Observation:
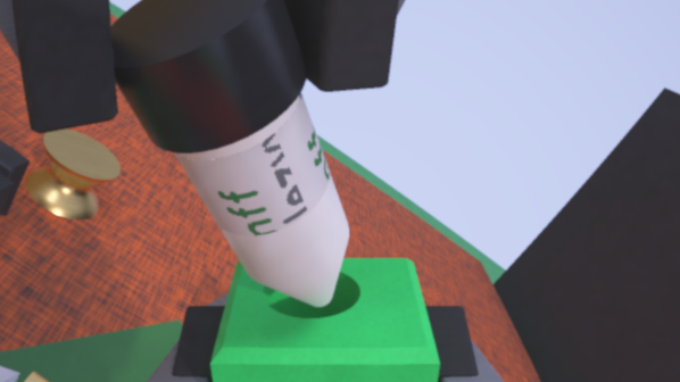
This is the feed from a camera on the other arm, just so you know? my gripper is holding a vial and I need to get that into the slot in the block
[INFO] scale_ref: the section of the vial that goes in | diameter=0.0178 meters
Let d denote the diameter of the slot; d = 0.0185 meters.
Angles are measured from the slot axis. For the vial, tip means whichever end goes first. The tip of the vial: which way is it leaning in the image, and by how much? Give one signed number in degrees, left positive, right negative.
-15.2°
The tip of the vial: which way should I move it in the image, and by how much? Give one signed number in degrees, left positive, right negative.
15.2°
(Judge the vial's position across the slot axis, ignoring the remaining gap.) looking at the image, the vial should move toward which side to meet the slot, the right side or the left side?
the left side
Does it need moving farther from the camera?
Yes.
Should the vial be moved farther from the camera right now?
Yes
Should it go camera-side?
No.
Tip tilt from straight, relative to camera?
23.6° away from the camera.
